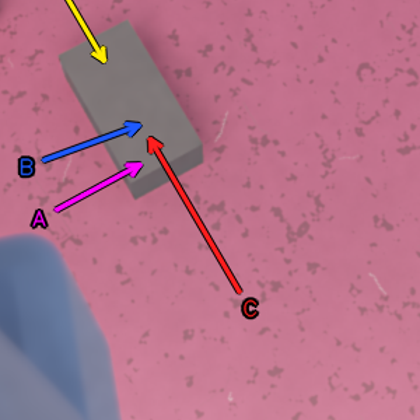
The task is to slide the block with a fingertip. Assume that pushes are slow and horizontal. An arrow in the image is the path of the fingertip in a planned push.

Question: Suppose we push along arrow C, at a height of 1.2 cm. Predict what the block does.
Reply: It slides along with almost no turn.
